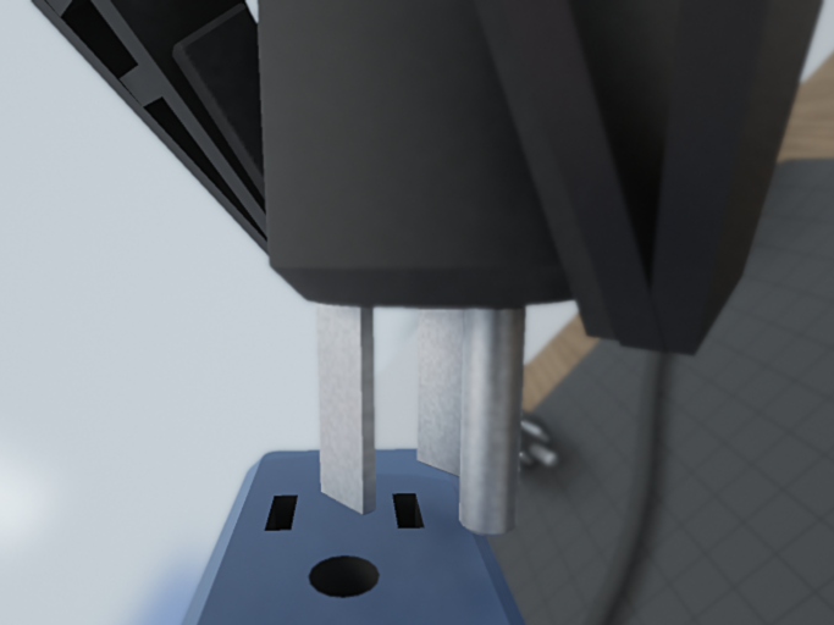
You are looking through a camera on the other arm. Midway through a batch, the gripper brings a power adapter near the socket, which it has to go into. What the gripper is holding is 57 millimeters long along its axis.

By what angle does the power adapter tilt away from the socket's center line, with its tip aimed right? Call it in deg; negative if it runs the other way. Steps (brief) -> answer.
Tip at x=436, y=502
30 mm back along its center line: x=441, y=157
If it were straight, that would be at x=446, y=155
The difference has a component of 3.7 px left
At about 12.55 px/mm, that's 3.7 / 12.55 = 0.3 mm
Its back end leans asin(0.3 / 30) = 1° that way, so its tip points right
So: 1
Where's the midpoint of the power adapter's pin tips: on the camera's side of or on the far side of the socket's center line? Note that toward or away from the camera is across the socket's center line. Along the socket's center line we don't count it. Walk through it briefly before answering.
Tip at x=436, y=502, socket at x=344, y=537
Gap along the axis ≈ 3.4 mm
Pushed straight in, it lands at x=435, y=535
Its miss has a component of 3.8 px away from the camera
Scale that way ≈ 5.7 px/mm
Offset = 3.8 / 5.7 = 0.7 mm
So: Far side
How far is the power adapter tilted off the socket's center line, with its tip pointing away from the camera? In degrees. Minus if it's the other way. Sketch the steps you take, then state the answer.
Tip at x=436, y=502
30 mm back along its center line: x=441, y=157
If it were straight, that would be at x=446, y=155
The difference has a component of 2.4 px away from the camera
At about 2.0 px/mm, that's 2.4 / 2.0 = 1.2 mm
Its back end leans asin(1.2 / 30) = 2° that way, so its tip points towards the camera
So: -2
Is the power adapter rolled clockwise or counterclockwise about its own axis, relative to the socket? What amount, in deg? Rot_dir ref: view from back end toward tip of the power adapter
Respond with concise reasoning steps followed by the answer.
Across its tip, its midline runs from x=378, y=476 to x=511, y=536
Matched to the socket, that would run from x=424, y=469 to x=453, y=548
So it's rolled about 38° counterclockwise
So: Counterclockwise, 38°
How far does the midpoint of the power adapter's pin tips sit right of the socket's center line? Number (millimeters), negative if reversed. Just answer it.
8.5
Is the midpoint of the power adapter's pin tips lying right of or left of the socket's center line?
Right
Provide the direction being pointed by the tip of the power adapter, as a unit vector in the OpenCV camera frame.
[0.01, 0.98, 0.19]
